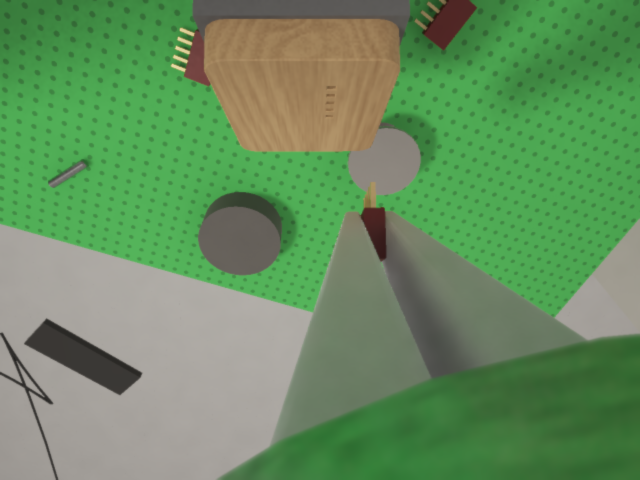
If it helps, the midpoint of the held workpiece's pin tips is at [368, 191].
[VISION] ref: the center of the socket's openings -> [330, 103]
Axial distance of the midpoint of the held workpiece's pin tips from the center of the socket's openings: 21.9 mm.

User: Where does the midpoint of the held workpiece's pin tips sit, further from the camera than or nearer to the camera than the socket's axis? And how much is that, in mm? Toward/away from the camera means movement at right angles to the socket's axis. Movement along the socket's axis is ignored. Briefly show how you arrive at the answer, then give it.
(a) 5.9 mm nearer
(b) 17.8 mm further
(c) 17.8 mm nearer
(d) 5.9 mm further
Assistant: Leading end at [368, 191], socket at [330, 103]
Gap along the axis ≈ 21.9 mm
Pushed straight in, it lands at [367, 124]
Its miss has a component of 22.1 px further from the camera
Scale that way ≈ 1.24 px/mm
Offset = 22.1 / 1.24 = 17.8 mm
So: b
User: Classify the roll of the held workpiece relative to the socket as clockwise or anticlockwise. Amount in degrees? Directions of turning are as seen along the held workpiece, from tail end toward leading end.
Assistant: 0°
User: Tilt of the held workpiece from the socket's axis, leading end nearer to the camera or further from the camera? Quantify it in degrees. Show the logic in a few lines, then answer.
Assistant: Leading end at [368, 191]
10 mm back along its center line: [369, 222]
If it were straight, that would be at [369, 222]
The difference has a component of 0.1 px nearer to the camera
At about 0.5 px/mm, that's 0.1 / 0.5 = 0.2 mm
Its tail end leans asin(0.2 / 10) = 1° that way, so its leading end points further from the camera
So: further, 1°
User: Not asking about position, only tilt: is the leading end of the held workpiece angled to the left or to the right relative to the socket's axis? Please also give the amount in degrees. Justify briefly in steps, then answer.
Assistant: Leading end at [368, 191]
10 mm back along its center line: [369, 222]
If it were straight, that would be at [369, 222]
The difference has a component of 0.1 px to the right
At about 3.21 px/mm, that's 0.1 / 3.21 = 0.0 mm
Its tail end leans asin(0.0 / 10) = 0° that way
So: 0°
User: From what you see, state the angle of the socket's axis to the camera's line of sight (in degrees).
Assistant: 67°
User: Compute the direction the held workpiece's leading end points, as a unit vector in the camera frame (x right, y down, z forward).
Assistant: [-0.01, -0.99, 0.14]
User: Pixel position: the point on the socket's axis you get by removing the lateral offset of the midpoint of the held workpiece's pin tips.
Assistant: [331, 178]
